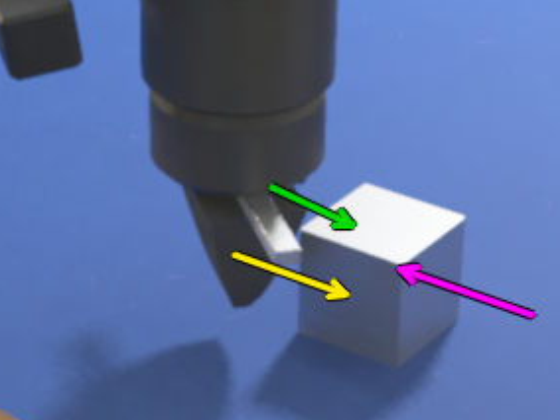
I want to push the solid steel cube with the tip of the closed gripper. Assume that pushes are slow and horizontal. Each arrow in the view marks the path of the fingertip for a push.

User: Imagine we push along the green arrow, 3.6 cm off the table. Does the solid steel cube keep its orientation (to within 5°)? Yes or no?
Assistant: Yes

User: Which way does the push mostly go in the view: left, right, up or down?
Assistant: right
